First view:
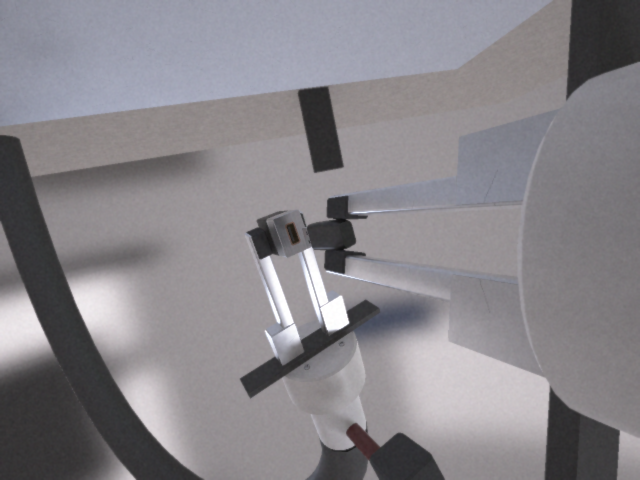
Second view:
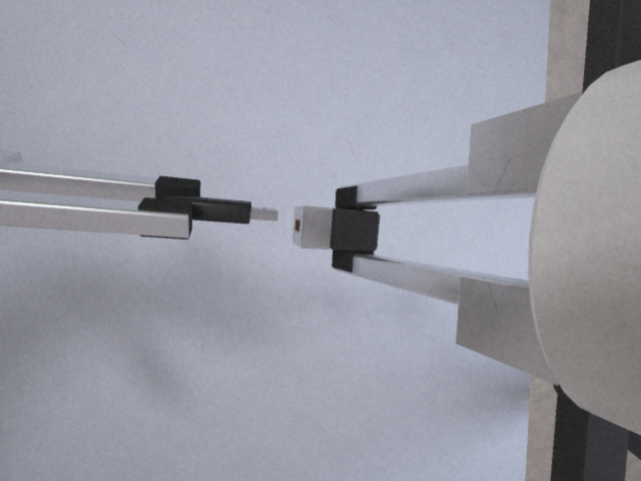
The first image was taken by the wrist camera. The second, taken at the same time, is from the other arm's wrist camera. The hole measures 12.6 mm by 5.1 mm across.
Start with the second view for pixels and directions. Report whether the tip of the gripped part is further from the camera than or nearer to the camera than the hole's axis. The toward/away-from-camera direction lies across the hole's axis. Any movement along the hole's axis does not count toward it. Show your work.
The second view: tip at (277, 214), hole at (297, 225)
The first view: tip at (307, 236), hole at (292, 233)
Let g be the gap along the axis, d the offset away from the second view's camera, and s the offset downward in the second view
s ≈ -4.4 mm
In the second view it looks 9.5 mm out along the axis: 0.99 g + 0.17 d = 9.5
In the first view it looks 1.3 mm across the axis (down is positive): -0.89 d + 0.45 s = 1.3
Solving: g = 10.2 mm, d = -3.7 mm
Answer: nearer

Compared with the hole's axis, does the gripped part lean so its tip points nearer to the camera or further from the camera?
nearer

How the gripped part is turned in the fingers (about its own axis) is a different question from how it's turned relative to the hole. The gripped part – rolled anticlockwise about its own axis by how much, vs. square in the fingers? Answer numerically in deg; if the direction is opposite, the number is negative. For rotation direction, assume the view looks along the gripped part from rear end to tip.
18
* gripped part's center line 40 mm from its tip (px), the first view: (340, 234)
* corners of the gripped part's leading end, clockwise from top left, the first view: (301, 228), (308, 226), (313, 245), (306, 247)
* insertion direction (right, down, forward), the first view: [-0.46, -0.04, 0.89]
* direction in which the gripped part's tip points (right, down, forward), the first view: [-0.44, 0.02, 0.90]
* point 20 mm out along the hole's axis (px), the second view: (254, 222)
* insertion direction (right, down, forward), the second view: [0.97, 0.05, 0.24]
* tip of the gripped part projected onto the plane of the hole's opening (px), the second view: (299, 216)
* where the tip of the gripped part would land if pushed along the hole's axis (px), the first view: (300, 236)

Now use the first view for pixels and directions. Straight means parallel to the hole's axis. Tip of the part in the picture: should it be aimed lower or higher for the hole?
higher

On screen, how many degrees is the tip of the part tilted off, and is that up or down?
3°, down
